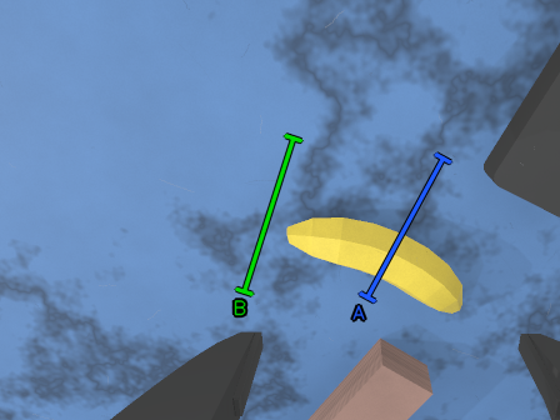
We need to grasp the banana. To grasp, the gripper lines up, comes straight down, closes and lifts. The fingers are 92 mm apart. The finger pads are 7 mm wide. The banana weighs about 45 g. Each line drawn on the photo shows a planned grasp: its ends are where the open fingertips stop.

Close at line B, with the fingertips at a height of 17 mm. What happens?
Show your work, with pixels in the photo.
Open fingertips: [244, 291] and [293, 138]
Way in: clear.
Between the pads: nothing. They close 18 mm to the side of it.
Answer: The fingers miss it, and close on air.
